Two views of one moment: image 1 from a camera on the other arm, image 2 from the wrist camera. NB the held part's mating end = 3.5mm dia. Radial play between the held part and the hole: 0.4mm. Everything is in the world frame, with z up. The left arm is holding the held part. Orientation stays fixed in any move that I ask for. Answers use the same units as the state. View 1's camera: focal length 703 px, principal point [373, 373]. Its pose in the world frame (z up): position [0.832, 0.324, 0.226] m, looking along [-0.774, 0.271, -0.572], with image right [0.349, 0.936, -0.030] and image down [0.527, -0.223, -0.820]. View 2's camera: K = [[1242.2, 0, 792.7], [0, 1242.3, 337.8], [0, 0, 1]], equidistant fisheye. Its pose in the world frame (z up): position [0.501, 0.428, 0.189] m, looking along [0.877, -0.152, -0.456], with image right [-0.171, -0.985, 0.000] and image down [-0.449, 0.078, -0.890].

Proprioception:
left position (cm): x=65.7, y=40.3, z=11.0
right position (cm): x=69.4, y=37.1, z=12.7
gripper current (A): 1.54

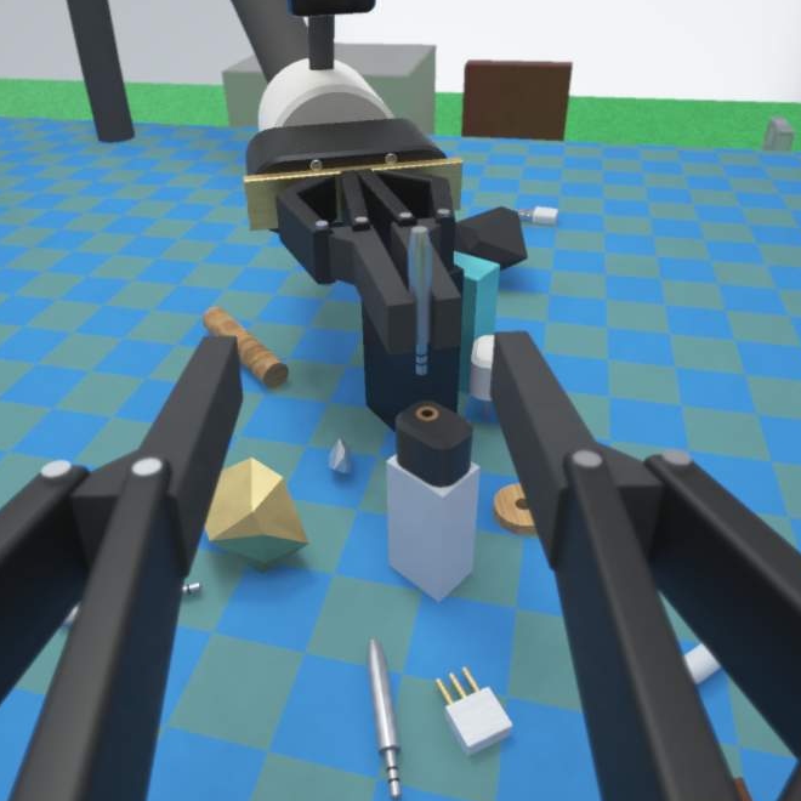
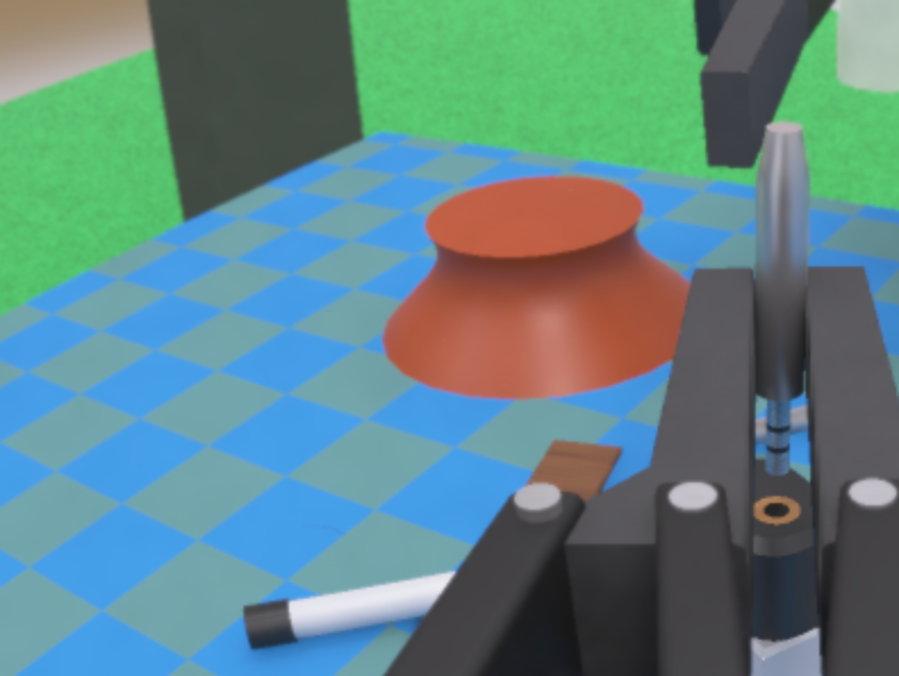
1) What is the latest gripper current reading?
1.54 A
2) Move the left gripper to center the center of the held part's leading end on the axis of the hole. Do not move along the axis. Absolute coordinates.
x=66.4, y=40.2, z=11.0
